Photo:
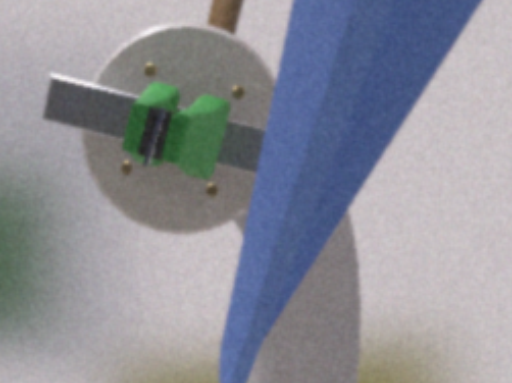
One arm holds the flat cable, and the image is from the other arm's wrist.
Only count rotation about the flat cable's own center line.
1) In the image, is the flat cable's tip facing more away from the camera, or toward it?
Toward
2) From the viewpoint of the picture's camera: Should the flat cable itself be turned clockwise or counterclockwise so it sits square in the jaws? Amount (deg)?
Counterclockwise, 4°
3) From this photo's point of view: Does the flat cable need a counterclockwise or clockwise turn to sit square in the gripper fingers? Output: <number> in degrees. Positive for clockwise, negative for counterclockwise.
-4
